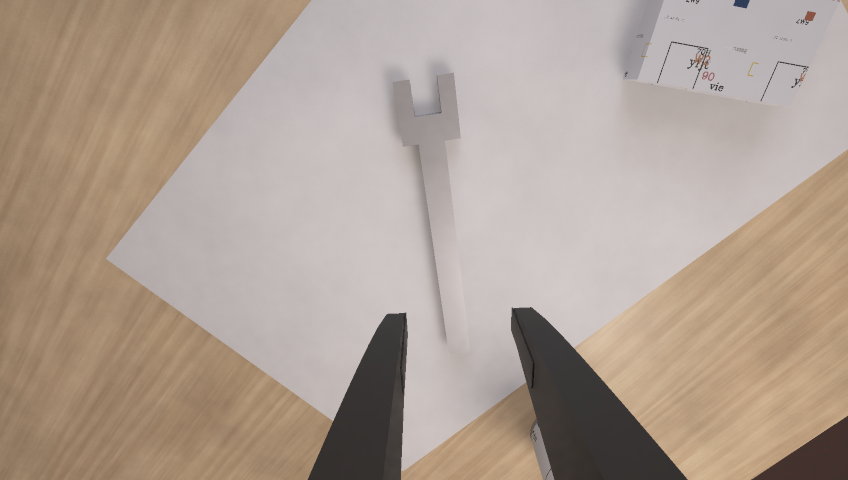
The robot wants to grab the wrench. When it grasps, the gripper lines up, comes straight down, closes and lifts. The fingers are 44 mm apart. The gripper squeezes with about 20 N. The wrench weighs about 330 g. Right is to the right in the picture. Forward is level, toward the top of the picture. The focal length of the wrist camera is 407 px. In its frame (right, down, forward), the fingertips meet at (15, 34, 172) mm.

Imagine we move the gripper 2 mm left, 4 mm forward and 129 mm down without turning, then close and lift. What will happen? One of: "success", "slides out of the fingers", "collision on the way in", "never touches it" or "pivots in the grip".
success

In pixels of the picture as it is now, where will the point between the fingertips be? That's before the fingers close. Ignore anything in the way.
(442, 216)

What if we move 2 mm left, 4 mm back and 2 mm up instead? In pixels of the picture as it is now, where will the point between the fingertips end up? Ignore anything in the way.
(454, 331)

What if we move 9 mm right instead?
(480, 321)
